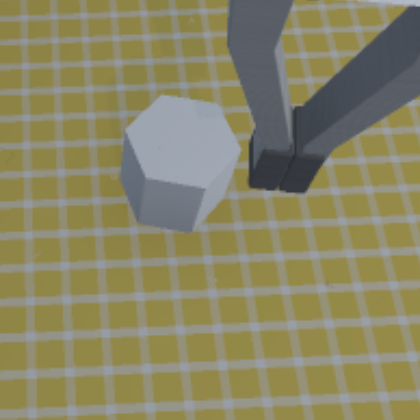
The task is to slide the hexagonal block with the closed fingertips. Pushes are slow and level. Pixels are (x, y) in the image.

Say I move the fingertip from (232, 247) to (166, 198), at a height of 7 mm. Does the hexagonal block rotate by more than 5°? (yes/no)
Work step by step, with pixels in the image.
In the image, it goes mostly left.
The center of mass is at (176, 165). Projected to the push's height, it's at (173, 180).
The push's line passes below the center of mass.
Pushing left, below the center of mass, turns it clockwise.
Answer: yes
